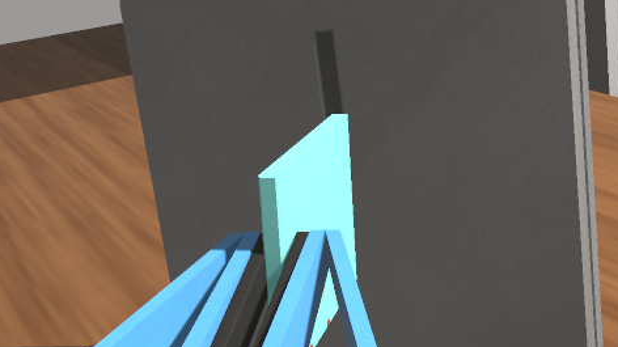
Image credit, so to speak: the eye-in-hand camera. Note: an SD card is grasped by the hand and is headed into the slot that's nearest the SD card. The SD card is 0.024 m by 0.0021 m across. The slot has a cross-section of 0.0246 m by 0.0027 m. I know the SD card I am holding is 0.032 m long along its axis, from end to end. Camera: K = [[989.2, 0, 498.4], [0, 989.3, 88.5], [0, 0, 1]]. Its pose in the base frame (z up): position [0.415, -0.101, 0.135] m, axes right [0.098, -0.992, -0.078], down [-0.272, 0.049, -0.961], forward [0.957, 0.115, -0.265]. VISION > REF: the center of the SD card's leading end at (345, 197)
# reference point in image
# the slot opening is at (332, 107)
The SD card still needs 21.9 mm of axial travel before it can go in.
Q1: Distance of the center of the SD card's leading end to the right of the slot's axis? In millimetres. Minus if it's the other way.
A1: 7.3

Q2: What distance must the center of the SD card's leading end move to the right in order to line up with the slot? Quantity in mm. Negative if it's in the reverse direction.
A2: -7.3

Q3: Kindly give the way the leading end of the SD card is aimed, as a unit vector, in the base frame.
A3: [1.00, 0.02, -0.09]

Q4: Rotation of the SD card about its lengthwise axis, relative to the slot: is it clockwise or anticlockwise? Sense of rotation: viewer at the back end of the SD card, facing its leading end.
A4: Clockwise

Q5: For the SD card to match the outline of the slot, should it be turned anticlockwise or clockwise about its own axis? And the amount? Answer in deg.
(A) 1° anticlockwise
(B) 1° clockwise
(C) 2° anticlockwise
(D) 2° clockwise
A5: C

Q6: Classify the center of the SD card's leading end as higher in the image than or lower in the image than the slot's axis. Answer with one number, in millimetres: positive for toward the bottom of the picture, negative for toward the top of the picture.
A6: 6.3

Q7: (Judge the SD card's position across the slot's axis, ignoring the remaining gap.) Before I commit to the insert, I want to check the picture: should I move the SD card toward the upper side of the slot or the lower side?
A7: Move it toward the upper side in the picture.

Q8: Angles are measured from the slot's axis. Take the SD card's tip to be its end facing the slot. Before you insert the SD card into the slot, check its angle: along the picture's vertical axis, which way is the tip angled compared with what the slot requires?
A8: Down

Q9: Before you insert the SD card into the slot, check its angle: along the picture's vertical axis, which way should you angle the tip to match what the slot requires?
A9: Up

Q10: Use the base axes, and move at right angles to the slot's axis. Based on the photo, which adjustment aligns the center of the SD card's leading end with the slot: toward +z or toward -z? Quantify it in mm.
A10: +z, 6.9 mm

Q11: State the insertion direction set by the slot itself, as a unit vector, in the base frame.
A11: [1.00, 0.00, 0.00]

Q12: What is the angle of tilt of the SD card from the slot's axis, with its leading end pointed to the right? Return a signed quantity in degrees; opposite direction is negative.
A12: -1

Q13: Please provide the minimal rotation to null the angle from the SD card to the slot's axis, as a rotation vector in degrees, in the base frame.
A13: [0, -5, -1]
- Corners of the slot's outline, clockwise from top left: (314, 32), (331, 32), (349, 178), (333, 179)
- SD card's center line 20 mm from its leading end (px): (305, 245)
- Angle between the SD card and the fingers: 11°
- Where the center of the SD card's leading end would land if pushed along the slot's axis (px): (378, 146)
